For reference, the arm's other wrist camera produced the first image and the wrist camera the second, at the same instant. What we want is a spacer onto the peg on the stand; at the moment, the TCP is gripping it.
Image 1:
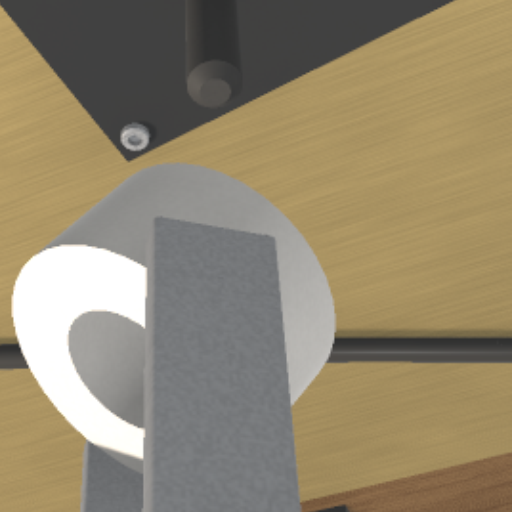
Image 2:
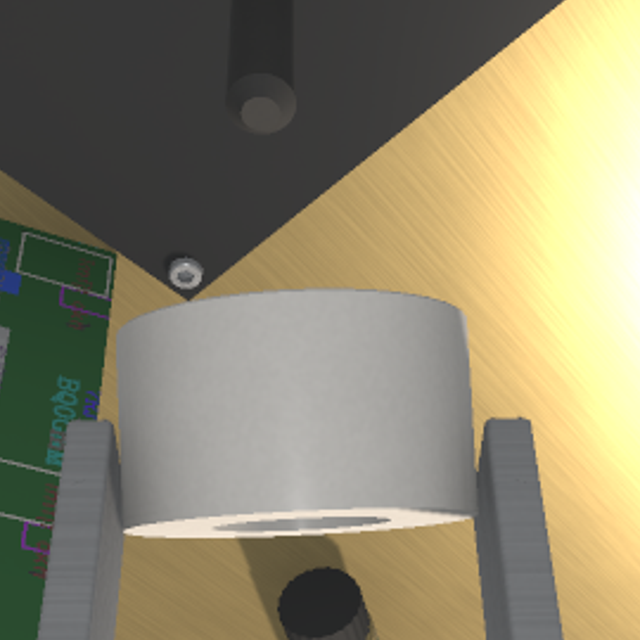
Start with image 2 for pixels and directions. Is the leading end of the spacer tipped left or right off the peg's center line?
left
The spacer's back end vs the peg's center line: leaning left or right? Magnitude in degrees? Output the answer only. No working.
right, 3°
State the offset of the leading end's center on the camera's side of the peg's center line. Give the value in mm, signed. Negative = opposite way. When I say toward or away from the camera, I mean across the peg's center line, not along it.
-0.1
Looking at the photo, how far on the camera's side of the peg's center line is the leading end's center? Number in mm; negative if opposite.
-0.1
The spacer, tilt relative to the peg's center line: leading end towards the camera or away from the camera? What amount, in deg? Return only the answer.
towards, 34°
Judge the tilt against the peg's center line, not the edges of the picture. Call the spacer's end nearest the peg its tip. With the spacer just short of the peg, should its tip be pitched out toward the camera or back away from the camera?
Back away from the camera
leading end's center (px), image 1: (214, 284)
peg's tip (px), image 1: (215, 92)
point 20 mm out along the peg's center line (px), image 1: (219, 175)
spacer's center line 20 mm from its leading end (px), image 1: (131, 368)
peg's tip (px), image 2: (260, 113)
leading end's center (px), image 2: (291, 330)
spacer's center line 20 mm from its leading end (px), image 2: (300, 516)
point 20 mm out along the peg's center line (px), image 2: (258, 216)
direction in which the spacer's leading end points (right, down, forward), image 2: [-0.05, -1.00, 0.08]
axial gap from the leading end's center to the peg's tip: 38.7 mm
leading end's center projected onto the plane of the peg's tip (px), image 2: (291, 115)
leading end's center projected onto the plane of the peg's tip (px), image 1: (207, 111)
